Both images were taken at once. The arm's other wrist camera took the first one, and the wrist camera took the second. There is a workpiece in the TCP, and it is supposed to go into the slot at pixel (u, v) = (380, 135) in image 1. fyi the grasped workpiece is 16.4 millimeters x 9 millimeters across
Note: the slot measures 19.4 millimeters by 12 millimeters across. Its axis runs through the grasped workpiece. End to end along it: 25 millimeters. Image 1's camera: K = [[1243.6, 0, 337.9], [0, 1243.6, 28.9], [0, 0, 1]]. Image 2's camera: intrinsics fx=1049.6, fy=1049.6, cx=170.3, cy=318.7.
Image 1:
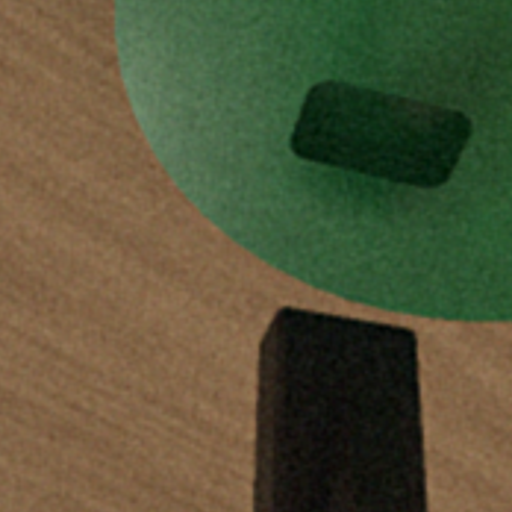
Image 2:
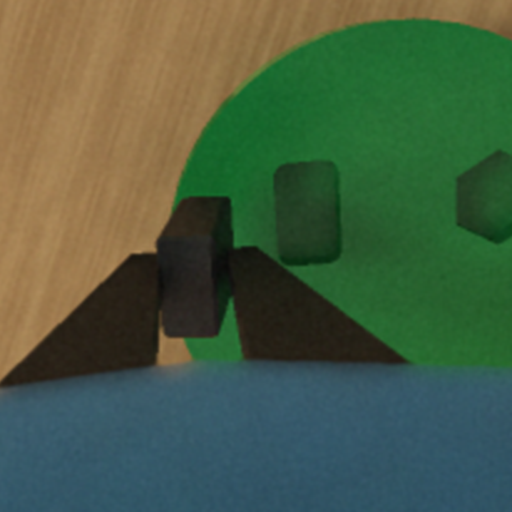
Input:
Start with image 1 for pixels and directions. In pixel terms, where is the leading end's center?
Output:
[337, 334]

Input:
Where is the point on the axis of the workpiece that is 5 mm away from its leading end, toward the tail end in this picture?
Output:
[338, 374]

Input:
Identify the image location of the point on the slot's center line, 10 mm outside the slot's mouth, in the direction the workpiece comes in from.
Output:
[383, 194]

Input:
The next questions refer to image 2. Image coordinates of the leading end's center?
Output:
[208, 241]

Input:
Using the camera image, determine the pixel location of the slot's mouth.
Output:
[308, 214]

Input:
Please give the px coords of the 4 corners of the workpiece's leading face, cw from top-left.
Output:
[183, 199], [227, 198], [232, 282], [189, 283]

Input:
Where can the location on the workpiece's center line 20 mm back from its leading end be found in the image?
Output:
[191, 279]

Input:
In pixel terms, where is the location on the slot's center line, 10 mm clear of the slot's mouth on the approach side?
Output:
[314, 225]

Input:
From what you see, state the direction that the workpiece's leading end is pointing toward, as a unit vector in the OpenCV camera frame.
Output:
[0.16, -0.36, 0.92]

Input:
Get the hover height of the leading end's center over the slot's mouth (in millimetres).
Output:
13.1 mm

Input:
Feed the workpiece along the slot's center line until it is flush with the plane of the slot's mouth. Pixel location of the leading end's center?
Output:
[206, 226]

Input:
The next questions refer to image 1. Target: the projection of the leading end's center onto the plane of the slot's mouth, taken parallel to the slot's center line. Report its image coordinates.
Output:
[337, 252]

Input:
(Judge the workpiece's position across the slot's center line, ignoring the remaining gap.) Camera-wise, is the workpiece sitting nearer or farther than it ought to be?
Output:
farther

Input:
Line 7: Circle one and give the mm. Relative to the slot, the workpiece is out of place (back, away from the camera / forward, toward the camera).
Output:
Back, away from the camera, 18.1 mm

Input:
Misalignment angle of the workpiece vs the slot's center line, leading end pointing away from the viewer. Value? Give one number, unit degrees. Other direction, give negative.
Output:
-10

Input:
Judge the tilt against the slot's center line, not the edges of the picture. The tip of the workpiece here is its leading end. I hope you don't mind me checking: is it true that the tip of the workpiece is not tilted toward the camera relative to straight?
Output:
No

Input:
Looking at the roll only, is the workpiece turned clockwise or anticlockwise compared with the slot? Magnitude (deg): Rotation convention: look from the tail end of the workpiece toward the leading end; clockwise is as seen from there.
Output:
clockwise, 1°

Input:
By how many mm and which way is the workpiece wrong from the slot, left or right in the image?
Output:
5.3 mm left

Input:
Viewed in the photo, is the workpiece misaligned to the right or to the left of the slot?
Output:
Left

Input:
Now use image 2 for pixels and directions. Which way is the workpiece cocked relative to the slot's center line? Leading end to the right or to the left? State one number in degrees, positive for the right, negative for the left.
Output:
9

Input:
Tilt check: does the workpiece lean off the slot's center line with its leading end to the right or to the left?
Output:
right
